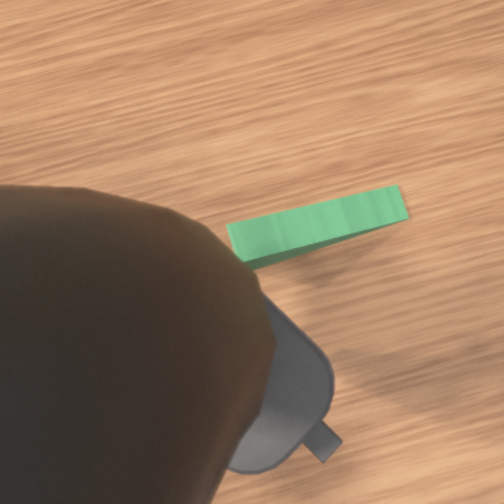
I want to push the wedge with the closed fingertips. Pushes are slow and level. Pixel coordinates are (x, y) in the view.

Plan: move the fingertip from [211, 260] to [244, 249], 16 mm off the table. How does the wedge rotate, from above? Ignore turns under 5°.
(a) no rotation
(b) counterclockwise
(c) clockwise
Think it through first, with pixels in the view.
In the view, it goes mostly right.
The center of mass is at [298, 231].
The push's line passes through the center of mass.
Pushing right, through the center of mass, slides it with almost no turn.
Answer: a
